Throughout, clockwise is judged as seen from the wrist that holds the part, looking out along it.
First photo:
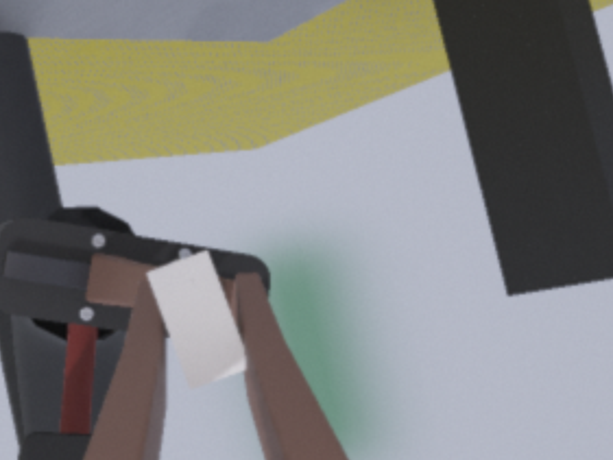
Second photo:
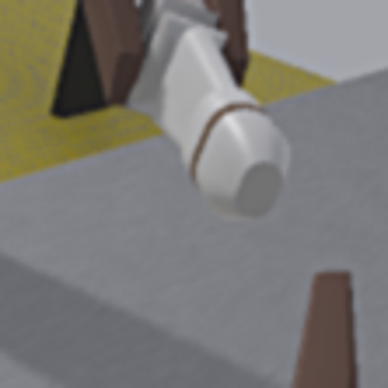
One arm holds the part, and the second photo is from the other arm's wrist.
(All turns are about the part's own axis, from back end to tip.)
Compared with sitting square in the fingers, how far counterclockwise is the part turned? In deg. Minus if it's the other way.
17

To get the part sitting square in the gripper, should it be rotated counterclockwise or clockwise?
clockwise
